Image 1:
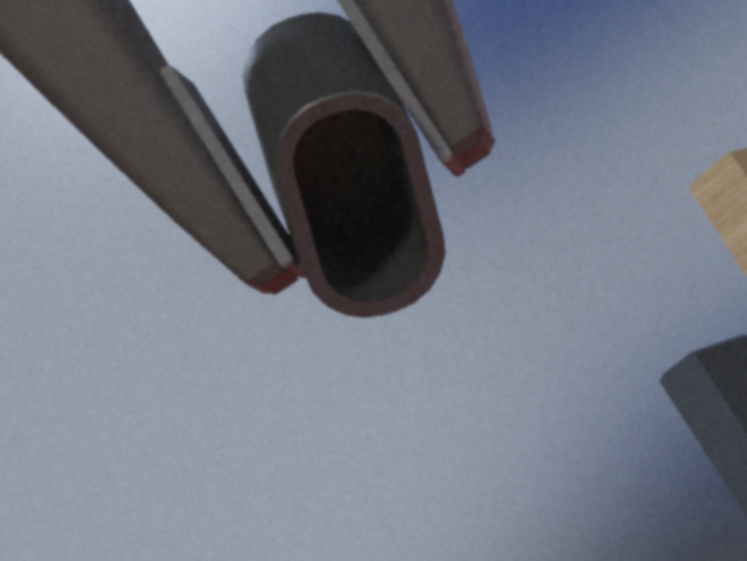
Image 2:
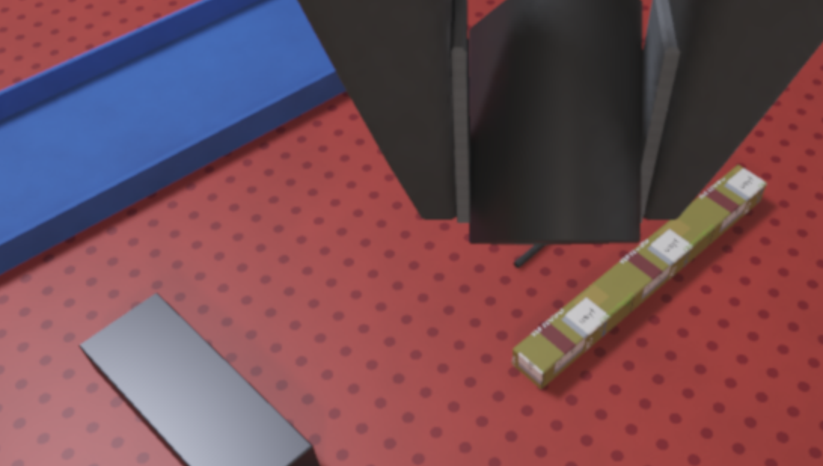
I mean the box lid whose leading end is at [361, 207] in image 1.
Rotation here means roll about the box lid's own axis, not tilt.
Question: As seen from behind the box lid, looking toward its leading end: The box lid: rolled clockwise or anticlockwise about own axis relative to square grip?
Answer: Anticlockwise
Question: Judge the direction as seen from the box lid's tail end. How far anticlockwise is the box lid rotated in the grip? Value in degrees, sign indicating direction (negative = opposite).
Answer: 19
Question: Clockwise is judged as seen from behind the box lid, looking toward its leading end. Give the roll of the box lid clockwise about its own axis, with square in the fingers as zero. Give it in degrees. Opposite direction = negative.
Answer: -19
